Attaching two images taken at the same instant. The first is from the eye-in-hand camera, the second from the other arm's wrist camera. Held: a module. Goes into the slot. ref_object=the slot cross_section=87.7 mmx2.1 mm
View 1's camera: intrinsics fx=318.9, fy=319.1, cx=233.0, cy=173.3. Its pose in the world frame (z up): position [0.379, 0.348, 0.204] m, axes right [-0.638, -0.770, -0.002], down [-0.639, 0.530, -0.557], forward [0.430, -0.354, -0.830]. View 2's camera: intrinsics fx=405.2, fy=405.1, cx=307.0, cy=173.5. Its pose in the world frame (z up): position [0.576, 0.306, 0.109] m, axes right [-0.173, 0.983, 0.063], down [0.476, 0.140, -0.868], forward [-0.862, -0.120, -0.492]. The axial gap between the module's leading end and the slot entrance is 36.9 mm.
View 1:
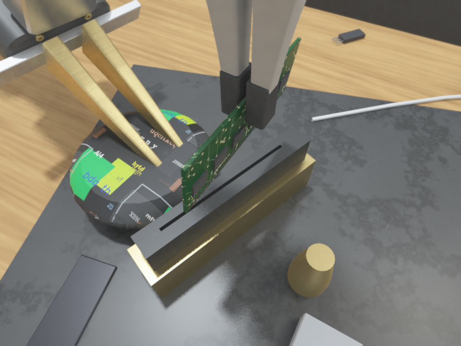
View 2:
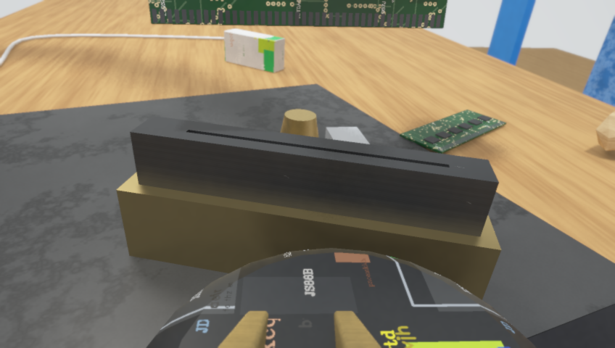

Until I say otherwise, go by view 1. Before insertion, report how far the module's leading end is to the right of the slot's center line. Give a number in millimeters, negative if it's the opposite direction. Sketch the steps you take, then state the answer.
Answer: Leading end at [240, 143], slot at [225, 184]
Gap along the axis ≈ 36.9 mm
Pushed straight in, it lands at [239, 184]
Its miss has a component of 14.0 px right
Scale that way ≈ 1.76 px/mm
Offset = 14.0 / 1.76 = 8.0 mm
=> 8.0
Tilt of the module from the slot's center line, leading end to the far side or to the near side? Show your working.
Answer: Leading end at [240, 143]
10 mm back along its center line: [243, 129]
If it were straight, that would be at [241, 128]
The difference has a component of 0.7 px to the near side
At about 1.69 px/mm, that's 0.7 / 1.69 = 0.4 mm
Its rear end leans asin(0.4 / 10) = 2° that way, so its leading end points to the far side
=> Far side
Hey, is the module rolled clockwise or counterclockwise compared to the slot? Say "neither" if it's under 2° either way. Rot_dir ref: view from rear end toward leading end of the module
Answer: Counterclockwise
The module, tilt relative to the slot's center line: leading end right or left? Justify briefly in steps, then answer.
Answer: Leading end at [240, 143]
10 mm back along its center line: [243, 129]
If it were straight, that would be at [241, 128]
The difference has a component of 2.4 px right
At about 2.25 px/mm, that's 2.4 / 2.25 = 1.1 mm
Its rear end leans asin(1.1 / 10) = 6° that way, so its leading end points left
=> Left
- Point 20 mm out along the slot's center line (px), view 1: [224, 163]
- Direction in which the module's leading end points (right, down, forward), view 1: [-0.11, 0.52, 0.85]
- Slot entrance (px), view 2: [313, 147]
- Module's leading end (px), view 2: [304, 26]
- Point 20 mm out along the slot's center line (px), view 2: [317, 88]
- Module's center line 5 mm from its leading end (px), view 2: [305, 8]
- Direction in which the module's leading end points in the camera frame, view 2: [-0.02, 0.92, 0.40]
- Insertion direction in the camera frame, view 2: [-0.06, 0.87, 0.49]
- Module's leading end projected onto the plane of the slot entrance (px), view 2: [298, 139]
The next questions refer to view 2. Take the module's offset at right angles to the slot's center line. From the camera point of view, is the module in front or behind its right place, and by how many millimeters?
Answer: Behind, 6.1 mm
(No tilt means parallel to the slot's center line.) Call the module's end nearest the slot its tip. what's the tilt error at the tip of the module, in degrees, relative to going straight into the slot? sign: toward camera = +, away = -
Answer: +6°
